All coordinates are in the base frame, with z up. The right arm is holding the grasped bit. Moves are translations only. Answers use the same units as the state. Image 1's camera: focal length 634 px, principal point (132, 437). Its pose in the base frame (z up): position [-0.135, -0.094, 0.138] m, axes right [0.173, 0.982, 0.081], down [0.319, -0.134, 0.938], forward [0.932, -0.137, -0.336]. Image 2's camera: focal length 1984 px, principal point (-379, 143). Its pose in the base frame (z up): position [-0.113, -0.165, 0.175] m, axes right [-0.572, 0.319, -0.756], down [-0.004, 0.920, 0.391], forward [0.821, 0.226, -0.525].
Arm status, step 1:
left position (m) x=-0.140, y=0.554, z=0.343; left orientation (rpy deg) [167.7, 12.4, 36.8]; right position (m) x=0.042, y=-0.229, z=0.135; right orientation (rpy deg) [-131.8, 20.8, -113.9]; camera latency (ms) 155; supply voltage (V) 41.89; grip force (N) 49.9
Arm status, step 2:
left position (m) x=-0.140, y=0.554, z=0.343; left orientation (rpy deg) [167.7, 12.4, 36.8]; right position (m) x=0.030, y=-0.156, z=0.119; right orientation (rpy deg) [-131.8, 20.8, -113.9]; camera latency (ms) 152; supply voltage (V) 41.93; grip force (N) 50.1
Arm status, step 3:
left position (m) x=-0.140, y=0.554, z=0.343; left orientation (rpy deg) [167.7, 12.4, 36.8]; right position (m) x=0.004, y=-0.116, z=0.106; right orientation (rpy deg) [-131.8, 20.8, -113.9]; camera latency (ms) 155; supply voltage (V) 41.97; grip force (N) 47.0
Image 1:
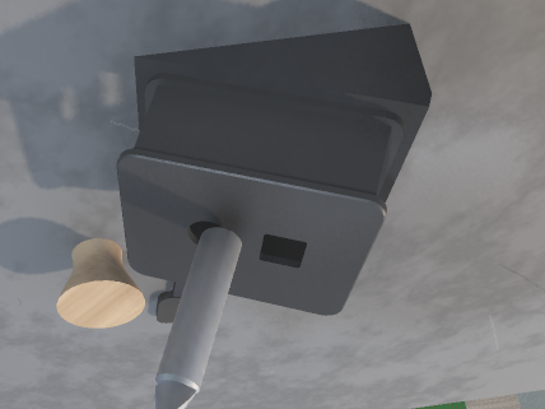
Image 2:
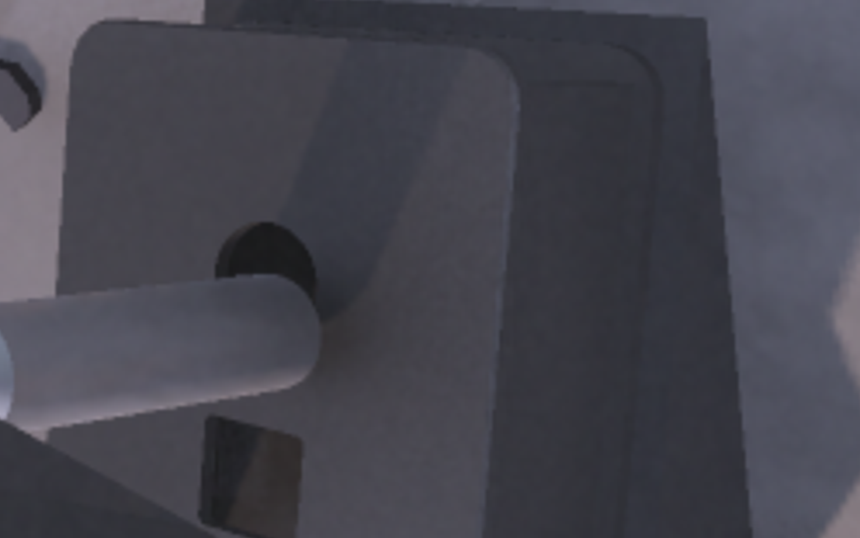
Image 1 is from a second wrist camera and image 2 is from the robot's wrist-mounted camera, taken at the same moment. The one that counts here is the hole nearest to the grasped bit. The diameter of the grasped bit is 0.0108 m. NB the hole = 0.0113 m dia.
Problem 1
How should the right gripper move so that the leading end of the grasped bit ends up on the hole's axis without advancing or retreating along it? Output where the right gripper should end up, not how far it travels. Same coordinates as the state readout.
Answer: x=0.007, y=-0.120, z=0.105
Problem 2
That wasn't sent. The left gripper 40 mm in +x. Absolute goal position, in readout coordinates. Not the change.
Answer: x=-0.100, y=0.554, z=0.343
